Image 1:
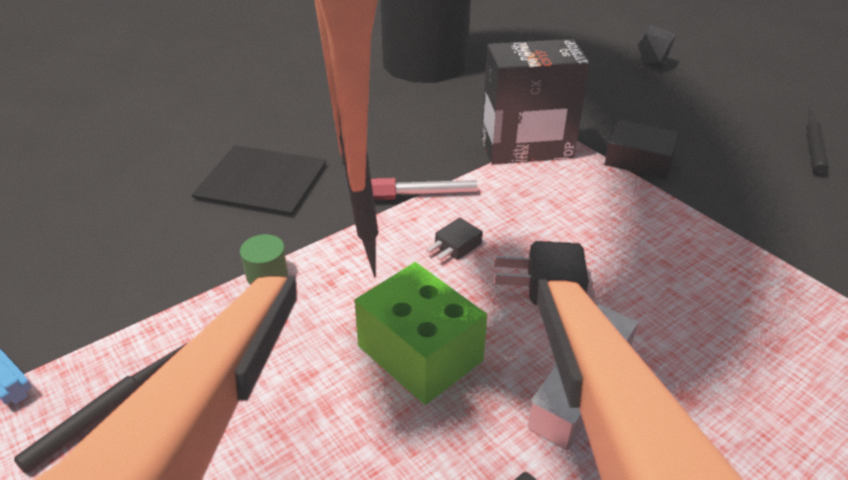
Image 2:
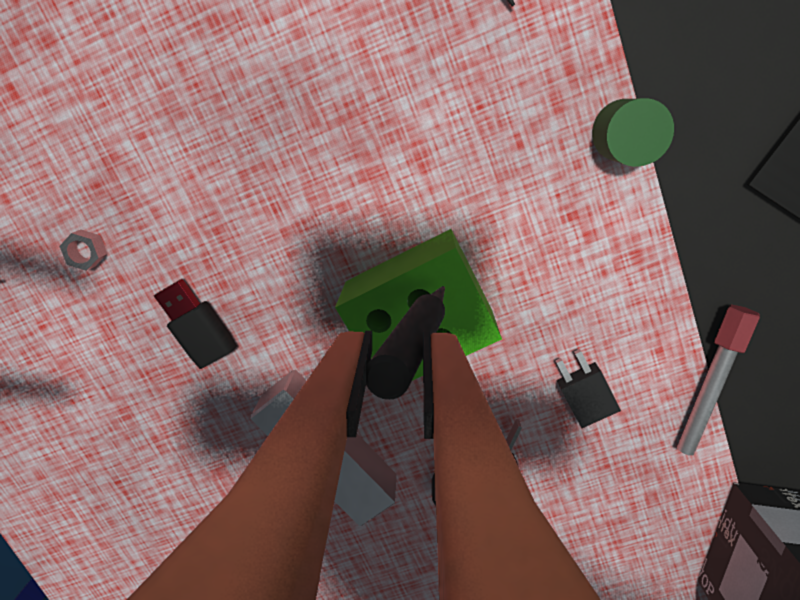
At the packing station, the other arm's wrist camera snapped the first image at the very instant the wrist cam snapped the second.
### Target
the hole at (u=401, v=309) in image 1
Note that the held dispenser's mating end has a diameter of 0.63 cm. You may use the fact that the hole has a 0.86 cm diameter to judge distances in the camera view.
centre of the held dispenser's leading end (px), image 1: (375, 276)
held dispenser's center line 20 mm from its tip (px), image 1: (370, 246)
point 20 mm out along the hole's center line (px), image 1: (401, 275)
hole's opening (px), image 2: (419, 301)
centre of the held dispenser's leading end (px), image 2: (443, 288)
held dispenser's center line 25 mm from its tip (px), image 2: (431, 307)
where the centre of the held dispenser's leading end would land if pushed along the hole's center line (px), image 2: (441, 274)
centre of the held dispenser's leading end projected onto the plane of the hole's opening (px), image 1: (376, 302)
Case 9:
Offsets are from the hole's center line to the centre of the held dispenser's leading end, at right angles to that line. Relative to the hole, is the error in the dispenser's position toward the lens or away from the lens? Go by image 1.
Away from the lens
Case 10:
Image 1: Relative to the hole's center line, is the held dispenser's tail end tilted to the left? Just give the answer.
yes
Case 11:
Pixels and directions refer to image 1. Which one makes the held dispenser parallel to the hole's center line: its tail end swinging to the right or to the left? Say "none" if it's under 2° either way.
right
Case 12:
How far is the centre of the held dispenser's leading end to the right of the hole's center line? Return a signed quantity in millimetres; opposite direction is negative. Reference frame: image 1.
-11
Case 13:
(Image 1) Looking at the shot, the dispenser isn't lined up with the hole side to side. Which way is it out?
Left
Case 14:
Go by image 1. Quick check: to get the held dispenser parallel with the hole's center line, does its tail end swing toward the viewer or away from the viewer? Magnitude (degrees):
10° away
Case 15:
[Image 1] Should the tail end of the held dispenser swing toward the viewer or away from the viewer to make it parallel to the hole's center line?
away
